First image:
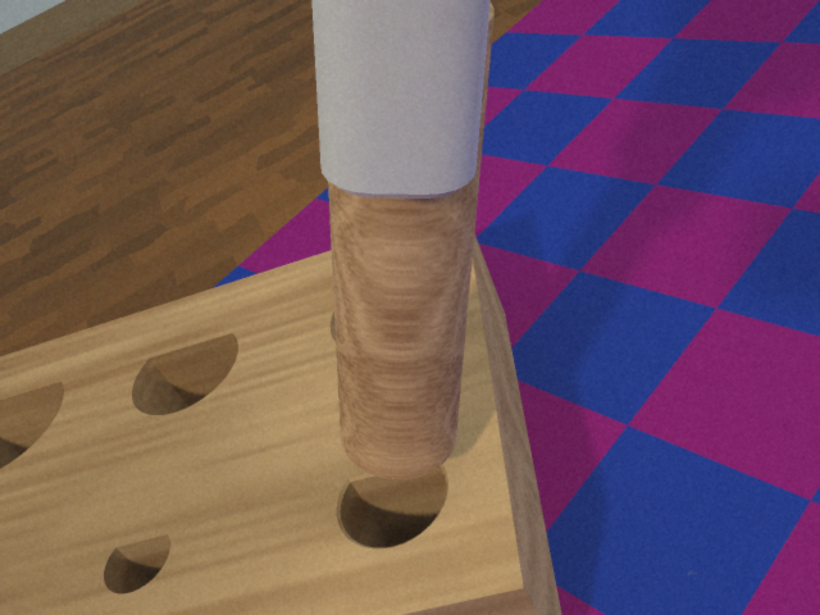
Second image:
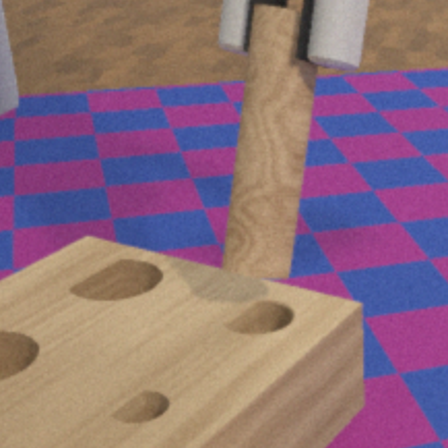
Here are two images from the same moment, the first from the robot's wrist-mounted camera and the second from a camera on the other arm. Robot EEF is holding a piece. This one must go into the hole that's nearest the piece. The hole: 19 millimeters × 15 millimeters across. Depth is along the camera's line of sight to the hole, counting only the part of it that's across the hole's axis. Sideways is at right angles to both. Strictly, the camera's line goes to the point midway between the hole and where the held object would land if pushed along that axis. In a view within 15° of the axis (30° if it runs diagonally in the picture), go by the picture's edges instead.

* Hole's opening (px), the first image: (391, 495)
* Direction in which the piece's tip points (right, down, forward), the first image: [-0.02, 0.76, 0.64]
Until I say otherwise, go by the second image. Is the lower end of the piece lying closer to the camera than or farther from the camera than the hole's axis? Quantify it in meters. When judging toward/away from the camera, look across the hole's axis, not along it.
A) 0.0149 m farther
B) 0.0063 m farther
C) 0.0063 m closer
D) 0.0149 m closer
B
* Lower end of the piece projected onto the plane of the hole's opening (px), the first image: (419, 470)
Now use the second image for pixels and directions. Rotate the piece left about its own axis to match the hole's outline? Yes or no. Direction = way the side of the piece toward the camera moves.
No
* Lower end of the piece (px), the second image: (254, 272)
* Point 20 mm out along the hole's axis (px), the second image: (252, 249)
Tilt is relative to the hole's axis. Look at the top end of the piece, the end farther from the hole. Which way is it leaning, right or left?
Right
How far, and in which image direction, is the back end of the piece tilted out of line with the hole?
12° to the right
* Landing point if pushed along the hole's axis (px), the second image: (257, 305)
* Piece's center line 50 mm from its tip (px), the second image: (279, 85)
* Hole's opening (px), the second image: (258, 316)
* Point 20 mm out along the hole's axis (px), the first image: (345, 420)
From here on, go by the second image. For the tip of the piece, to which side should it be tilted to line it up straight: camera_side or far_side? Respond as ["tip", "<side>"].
["tip", "far_side"]
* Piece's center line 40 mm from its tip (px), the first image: (402, 226)
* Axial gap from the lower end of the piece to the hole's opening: 0.0104 m
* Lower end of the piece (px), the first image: (398, 432)
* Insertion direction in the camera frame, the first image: [0.34, 0.71, 0.62]
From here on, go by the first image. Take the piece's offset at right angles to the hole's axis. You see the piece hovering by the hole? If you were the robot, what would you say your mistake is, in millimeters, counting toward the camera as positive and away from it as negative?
-1.4 mm
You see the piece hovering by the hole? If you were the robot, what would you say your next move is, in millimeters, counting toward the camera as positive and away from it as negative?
+1.4 mm
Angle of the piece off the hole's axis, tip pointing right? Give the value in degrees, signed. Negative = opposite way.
-20
